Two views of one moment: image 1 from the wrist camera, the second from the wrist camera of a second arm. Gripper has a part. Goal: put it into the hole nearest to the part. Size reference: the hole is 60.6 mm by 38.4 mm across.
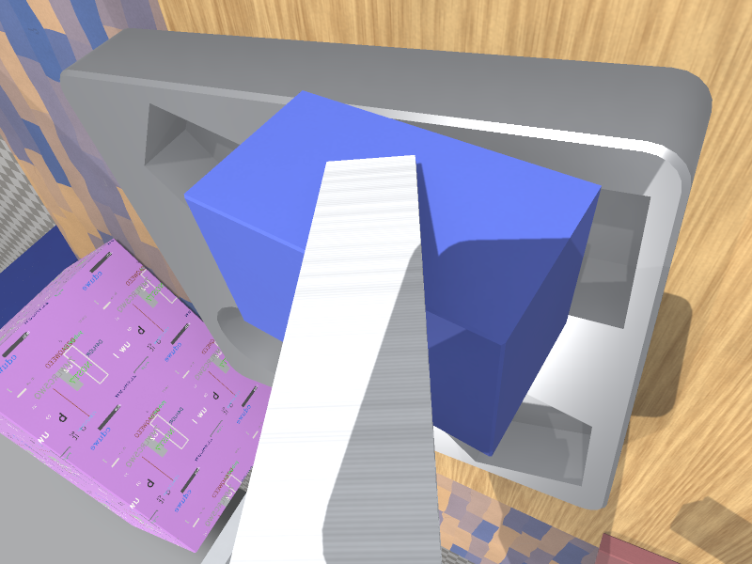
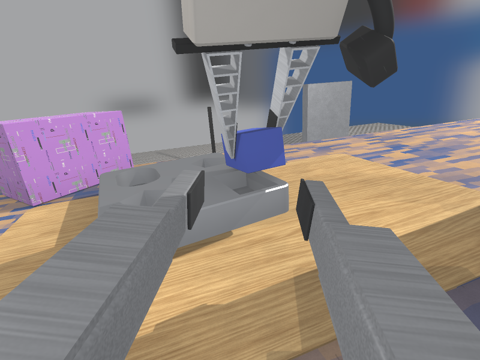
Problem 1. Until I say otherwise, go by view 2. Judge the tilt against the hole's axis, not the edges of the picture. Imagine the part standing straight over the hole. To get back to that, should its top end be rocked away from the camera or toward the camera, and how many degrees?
Toward the camera, 5.3 degrees.
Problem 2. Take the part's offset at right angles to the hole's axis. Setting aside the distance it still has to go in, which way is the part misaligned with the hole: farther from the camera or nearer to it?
Farther
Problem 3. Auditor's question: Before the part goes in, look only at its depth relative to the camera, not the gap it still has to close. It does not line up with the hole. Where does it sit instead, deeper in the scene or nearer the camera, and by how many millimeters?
Deeper in the scene, 14 mm
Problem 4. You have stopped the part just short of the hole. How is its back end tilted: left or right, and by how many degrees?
Left, 4.5°
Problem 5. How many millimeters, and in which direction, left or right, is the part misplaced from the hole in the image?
11 mm, right
